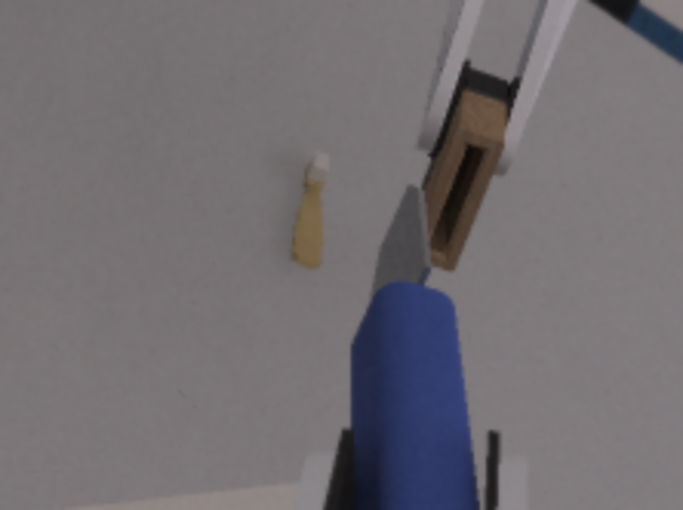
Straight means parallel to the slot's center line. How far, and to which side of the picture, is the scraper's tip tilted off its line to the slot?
8° to the left

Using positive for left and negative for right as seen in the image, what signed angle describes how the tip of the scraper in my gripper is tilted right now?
8°

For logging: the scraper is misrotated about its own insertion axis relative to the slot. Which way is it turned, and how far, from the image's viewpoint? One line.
clockwise 3 degrees

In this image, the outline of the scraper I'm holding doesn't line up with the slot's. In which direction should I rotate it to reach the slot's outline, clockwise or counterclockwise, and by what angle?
Counterclockwise, 3°.

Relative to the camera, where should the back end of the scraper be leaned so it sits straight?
Toward the camera

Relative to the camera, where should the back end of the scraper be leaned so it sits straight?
Toward the camera

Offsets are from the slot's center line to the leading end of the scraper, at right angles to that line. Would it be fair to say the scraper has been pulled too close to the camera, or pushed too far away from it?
pulled

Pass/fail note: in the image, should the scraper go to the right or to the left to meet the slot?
To the right
